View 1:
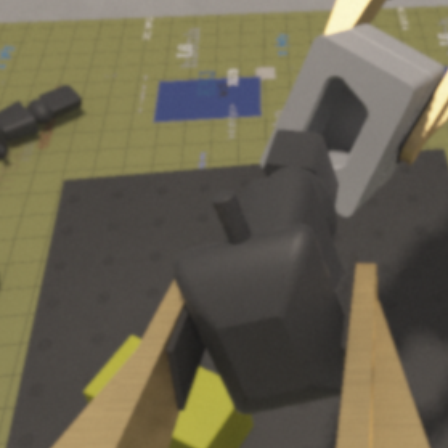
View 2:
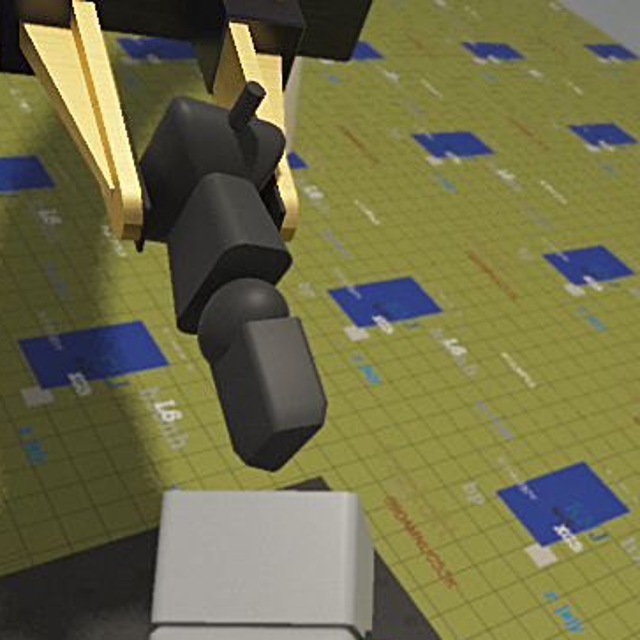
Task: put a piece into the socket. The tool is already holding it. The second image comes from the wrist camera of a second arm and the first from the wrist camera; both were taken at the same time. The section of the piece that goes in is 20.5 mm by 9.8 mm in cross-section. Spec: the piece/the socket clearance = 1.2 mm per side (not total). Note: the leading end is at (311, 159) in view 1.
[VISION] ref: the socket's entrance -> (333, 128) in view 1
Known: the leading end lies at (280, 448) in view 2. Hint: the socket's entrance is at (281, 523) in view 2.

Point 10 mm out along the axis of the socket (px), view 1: (318, 137)
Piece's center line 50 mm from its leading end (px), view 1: (279, 294)
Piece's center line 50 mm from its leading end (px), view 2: (208, 211)
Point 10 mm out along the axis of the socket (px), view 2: (285, 463)
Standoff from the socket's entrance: 14 mm
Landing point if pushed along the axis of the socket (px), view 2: (275, 529)
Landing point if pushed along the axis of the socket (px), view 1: (333, 145)
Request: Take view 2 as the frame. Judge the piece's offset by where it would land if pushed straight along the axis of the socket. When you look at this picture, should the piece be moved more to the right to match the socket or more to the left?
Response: right
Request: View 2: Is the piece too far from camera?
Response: Yes
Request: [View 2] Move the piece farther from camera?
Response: No
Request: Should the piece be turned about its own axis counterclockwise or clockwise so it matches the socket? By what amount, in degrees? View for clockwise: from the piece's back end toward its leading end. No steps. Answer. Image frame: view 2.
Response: Clockwise, 39.5 degrees
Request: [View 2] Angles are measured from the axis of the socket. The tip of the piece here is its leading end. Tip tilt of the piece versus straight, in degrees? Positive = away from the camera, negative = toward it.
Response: -7.4°
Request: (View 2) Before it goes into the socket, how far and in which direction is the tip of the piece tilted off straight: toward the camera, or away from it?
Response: 7.4° toward the camera
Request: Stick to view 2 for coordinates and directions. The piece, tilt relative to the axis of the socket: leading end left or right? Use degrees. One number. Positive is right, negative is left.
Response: 18.2
